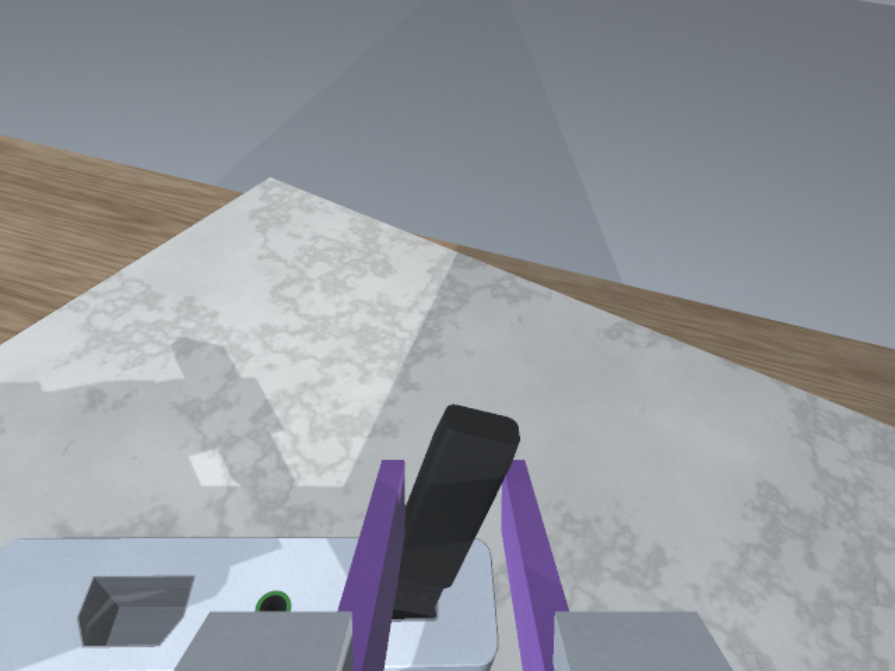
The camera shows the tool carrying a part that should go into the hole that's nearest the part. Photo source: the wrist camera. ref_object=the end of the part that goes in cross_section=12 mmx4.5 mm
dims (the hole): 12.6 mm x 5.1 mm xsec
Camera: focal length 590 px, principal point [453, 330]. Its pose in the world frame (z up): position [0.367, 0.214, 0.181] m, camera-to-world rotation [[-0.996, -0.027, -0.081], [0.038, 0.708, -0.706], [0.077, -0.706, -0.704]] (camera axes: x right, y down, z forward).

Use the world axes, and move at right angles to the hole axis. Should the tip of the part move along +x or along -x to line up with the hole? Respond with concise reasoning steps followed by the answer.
Move right ≈ 0.7 mm, along [-1.00, 0.04, 0.00]
Move to the far side ≈ 0.4 mm, along [-0.04, -1.00, 0.00]
x: 0.7 × -1.0 + 0.4 × -0.04 = -0.7 mm
Answer: -x
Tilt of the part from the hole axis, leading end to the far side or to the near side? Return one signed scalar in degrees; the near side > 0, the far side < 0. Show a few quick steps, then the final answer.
Leading end at [405, 602]
50 mm back along its center line: [476, 438]
If it were straight, that would be at [411, 483]
The difference has a component of 55.0 px to the far side
At about 5.12 px/mm, that's 55.0 / 5.12 = 10.7 mm
Its top leans asin(10.7 / 50) = 12° that way, so its leading end points to the near side
Answer: 12
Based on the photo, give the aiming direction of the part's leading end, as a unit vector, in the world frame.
[0.23, 0.21, -0.95]
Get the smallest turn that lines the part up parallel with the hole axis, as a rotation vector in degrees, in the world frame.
[-12, 13, 0]
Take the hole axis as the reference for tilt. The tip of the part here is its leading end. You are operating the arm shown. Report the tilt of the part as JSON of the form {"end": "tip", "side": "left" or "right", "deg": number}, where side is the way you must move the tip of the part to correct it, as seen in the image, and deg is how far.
{"end": "tip", "side": "right", "deg": 13}
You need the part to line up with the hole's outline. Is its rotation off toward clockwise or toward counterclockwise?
It's off toward clockwise.
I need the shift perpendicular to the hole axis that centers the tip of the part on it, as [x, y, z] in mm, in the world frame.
[-0.7, -0.3, 0.0]
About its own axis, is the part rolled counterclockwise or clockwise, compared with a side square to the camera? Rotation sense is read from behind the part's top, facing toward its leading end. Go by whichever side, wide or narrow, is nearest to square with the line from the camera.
counterclockwise
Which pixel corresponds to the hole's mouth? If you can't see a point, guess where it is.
[407, 607]
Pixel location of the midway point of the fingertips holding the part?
[453, 492]
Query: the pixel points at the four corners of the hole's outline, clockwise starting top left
[380, 595], [435, 595], [436, 618], [379, 619]
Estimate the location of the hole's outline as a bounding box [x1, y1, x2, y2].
[379, 595, 436, 619]
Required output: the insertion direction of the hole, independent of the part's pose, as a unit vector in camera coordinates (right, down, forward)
[-0.08, 0.71, 0.70]
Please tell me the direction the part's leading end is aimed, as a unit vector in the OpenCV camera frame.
[-0.29, 0.81, 0.51]
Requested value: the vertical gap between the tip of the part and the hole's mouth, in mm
3.8 mm
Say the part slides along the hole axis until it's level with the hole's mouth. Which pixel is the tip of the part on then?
[404, 608]
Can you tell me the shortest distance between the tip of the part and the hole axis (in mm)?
0.8 mm
